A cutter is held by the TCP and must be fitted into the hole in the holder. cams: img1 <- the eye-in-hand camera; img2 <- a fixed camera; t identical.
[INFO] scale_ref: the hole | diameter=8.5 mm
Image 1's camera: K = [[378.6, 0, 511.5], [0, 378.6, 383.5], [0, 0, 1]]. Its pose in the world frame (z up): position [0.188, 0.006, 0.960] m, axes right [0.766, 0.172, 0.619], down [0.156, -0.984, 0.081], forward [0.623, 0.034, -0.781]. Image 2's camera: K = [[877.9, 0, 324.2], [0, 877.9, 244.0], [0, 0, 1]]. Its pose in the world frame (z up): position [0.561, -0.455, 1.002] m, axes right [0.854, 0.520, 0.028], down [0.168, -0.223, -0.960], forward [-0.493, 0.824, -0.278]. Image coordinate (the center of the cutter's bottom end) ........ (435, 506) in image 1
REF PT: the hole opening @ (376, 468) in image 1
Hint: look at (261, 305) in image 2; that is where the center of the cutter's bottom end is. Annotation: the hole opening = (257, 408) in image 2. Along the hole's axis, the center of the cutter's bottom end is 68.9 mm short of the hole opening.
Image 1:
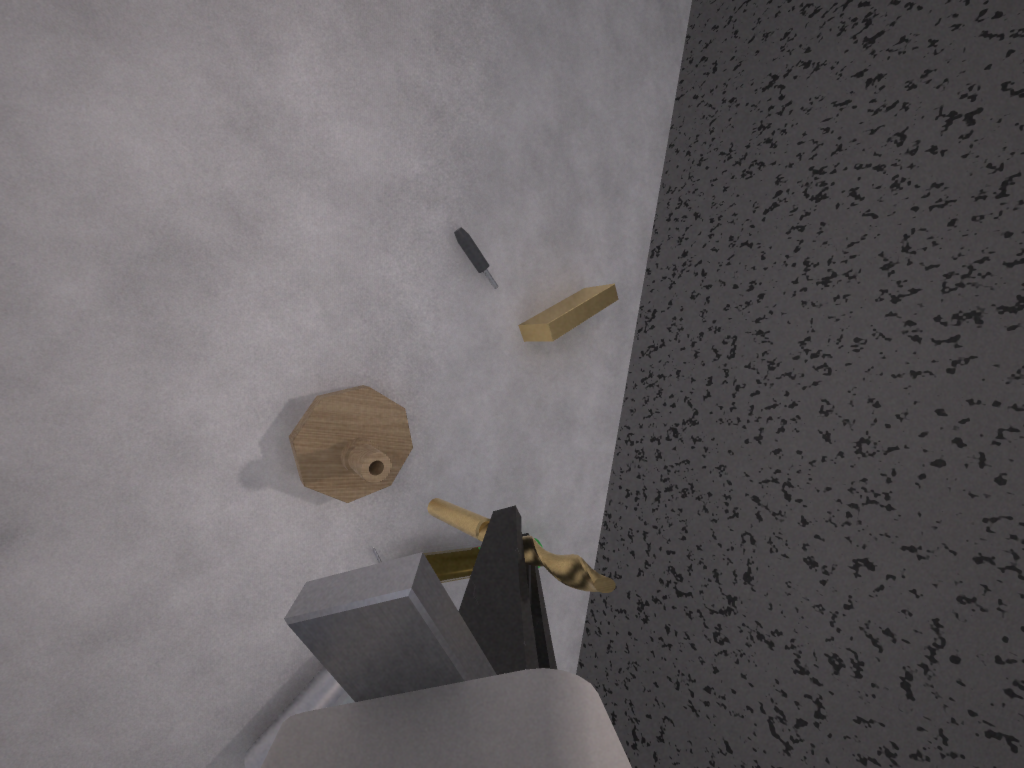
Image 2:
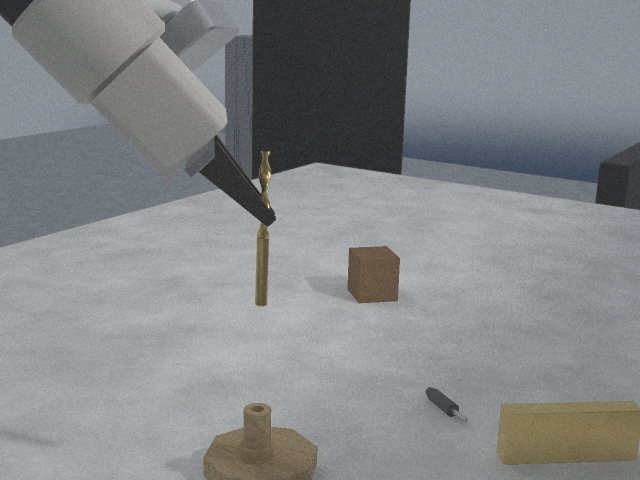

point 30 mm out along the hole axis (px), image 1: (396, 483)
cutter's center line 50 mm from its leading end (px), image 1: (499, 536)
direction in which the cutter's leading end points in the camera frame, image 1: [-0.58, 0.07, 0.81]
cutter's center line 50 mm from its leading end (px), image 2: (263, 223)
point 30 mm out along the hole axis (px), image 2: (257, 364)
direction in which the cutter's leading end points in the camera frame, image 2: [-0.04, 0.99, 0.12]
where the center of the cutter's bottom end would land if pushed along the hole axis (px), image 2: (260, 408)
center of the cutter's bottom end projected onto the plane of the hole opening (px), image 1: (379, 466)
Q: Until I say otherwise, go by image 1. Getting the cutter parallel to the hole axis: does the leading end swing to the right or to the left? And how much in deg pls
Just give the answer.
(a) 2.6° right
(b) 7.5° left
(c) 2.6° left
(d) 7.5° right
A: c
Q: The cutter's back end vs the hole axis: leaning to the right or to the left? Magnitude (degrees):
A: left, 2.6°
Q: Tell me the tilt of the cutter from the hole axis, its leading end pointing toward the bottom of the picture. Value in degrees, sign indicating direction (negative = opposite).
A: 9.1
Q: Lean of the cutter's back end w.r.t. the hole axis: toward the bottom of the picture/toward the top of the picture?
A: up
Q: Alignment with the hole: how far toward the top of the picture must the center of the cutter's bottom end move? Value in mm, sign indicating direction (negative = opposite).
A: -0.8
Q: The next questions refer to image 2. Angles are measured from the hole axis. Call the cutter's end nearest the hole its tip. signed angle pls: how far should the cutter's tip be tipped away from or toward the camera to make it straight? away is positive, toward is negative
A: +9.4°
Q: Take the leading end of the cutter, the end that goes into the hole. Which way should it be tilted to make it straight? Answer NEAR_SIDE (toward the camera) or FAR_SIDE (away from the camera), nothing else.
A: FAR_SIDE
